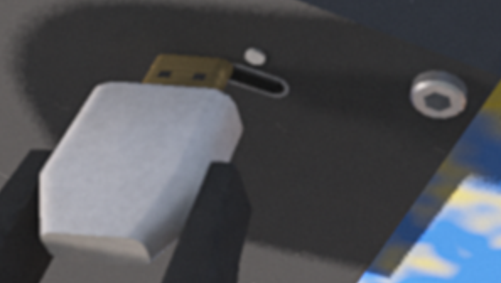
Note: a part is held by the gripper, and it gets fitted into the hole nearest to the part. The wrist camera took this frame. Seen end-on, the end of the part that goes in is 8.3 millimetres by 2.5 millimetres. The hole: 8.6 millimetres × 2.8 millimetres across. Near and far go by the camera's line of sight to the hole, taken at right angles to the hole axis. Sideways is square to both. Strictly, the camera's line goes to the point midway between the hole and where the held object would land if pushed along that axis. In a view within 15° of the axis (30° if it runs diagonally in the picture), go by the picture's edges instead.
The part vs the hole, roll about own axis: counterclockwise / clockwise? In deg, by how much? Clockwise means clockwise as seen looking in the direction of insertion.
Counterclockwise, 24 degrees

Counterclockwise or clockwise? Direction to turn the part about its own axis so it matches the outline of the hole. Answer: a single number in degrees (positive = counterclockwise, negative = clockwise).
-24

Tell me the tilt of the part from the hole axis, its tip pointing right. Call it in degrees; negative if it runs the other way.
1

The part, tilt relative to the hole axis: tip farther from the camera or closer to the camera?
Farther

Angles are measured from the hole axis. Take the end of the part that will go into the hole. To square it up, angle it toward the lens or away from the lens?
Toward the lens

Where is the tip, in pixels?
(195, 63)

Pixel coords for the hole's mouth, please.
(247, 77)

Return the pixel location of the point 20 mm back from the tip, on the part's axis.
(118, 207)

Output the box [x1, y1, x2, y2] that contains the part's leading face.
[157, 52, 233, 72]

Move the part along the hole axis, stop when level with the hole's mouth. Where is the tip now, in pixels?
(196, 61)
